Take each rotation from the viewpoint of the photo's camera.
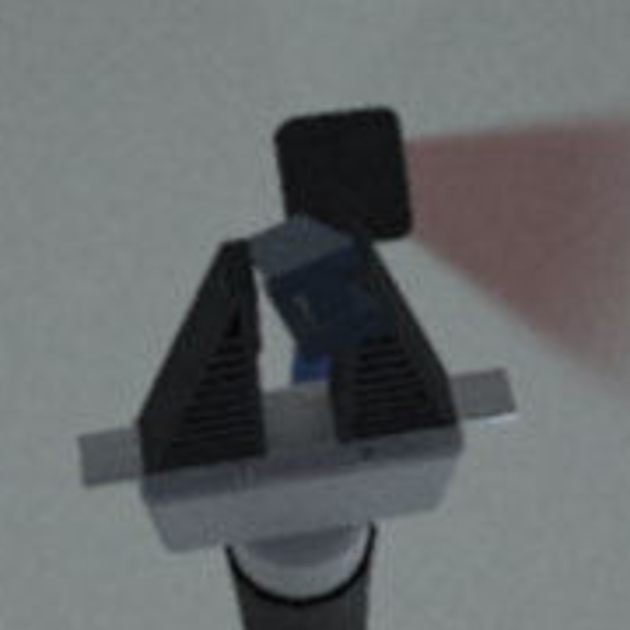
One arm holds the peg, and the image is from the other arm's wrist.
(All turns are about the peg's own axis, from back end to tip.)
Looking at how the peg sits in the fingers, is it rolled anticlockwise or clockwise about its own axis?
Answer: Anticlockwise
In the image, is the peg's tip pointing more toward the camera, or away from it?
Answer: Toward
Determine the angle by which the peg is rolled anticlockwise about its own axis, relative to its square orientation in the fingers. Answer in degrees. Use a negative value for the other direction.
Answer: 16
